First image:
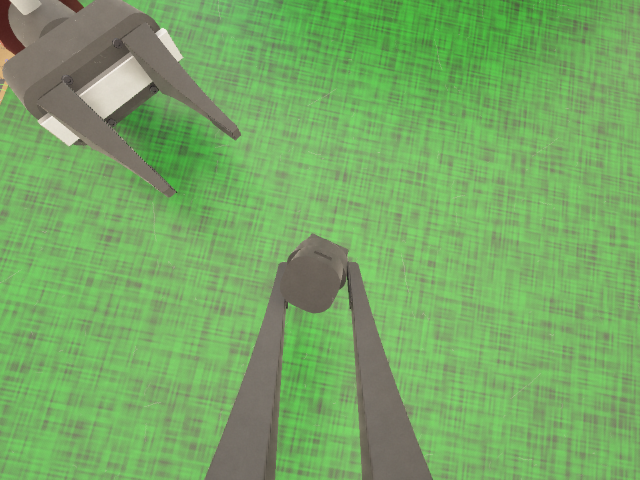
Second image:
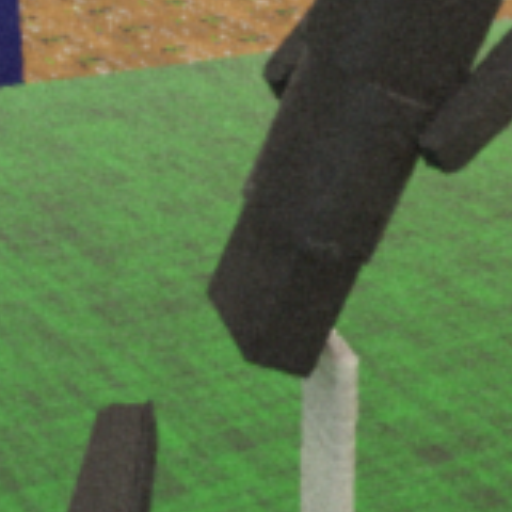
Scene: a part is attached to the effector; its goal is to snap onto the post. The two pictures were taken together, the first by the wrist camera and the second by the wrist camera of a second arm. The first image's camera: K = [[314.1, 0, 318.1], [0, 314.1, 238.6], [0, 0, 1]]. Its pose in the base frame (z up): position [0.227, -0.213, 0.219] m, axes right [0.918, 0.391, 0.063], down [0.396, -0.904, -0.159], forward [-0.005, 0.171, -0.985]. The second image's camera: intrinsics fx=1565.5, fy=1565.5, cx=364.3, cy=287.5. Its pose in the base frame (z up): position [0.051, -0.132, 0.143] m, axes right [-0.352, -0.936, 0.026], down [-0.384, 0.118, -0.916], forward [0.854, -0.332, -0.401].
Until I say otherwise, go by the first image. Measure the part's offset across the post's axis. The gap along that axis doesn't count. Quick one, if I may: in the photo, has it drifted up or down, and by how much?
Up, 10.7 mm
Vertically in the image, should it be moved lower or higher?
Lower
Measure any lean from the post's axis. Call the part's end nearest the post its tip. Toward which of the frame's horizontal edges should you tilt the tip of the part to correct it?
Toward the bottom edge
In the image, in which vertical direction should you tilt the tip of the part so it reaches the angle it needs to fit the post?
Down
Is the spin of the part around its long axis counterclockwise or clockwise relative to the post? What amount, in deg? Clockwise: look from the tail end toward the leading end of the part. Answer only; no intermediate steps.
Clockwise, 1 degree
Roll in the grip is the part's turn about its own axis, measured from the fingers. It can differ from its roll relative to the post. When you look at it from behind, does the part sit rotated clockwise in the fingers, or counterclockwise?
clockwise
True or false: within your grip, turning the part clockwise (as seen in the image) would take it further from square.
True
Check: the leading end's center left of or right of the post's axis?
Right
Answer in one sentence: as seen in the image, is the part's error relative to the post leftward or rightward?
Its error is rightward.
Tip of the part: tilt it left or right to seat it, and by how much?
Left by 11°
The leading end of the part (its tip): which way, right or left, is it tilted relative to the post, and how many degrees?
Right, 11°
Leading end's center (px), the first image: (326, 249)
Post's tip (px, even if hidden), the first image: (320, 269)
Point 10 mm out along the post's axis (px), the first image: (321, 268)
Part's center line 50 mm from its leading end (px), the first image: (312, 279)
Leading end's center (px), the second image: (255, 334)
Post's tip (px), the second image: (329, 335)
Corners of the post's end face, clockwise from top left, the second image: (308, 316), (319, 315), (352, 355), (340, 357)
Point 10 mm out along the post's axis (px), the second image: (331, 268)
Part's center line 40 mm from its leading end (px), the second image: (379, 63)
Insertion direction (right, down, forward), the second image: [-0.03, 0.92, 0.40]
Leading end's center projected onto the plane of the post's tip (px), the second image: (255, 350)
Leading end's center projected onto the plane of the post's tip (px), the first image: (326, 249)
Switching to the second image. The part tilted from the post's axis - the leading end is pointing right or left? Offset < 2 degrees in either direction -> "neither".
Left
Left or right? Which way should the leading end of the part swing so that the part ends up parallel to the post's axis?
Right
